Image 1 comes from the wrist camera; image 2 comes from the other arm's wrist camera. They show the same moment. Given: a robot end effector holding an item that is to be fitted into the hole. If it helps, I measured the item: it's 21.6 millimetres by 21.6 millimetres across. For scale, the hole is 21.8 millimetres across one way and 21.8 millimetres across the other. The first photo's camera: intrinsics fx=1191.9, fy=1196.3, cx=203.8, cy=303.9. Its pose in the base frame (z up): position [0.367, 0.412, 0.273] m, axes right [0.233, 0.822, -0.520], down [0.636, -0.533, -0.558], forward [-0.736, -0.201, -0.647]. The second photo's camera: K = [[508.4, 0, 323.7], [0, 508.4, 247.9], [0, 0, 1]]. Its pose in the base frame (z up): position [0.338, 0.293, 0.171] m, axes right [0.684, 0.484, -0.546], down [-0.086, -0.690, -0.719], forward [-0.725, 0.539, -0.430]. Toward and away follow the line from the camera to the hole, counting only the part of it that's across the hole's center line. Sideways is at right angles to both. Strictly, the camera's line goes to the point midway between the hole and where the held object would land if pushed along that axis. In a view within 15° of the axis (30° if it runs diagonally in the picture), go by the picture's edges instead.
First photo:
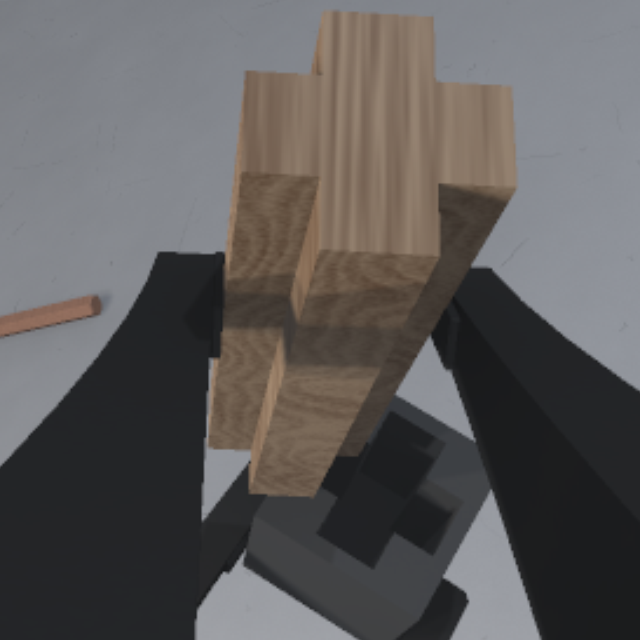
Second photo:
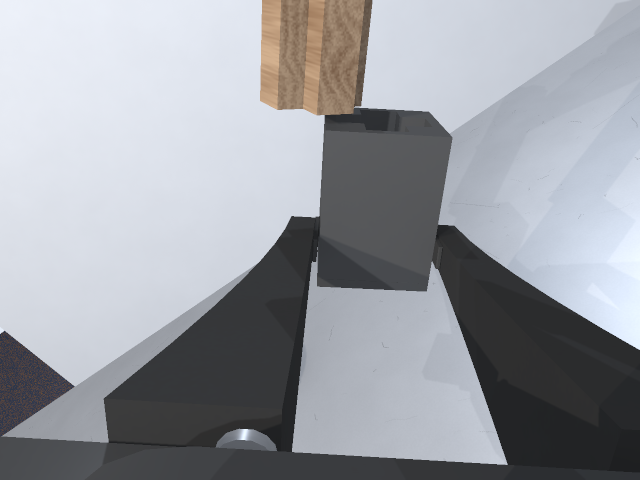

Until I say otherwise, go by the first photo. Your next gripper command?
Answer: Twist the item 29.8 deg clockwise, as seen from its rear end. Move the item 16.7 mm right and 2.3 mm to the near side. Then slide it straight in.
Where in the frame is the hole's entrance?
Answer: (382, 487)
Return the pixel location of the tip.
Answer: (283, 421)
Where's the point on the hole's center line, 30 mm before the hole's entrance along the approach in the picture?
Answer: (420, 426)
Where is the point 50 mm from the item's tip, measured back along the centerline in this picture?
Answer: (325, 291)
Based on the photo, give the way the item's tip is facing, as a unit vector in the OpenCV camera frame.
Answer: [-0.03, 0.37, 0.93]
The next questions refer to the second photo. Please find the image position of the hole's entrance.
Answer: (382, 120)
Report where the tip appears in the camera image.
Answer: (311, 103)
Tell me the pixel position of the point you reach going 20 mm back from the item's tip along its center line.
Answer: (317, 8)
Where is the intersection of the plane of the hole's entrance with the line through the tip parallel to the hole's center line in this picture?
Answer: (310, 116)
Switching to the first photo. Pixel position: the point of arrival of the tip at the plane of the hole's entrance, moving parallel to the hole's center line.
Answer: (281, 427)
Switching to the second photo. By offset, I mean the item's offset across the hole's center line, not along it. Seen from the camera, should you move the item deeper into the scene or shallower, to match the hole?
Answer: Deeper
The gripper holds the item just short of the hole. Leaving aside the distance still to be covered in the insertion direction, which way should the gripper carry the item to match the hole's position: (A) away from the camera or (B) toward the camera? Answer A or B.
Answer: A
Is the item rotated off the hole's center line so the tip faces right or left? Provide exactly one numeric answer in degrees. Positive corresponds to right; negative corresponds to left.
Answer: -1.3
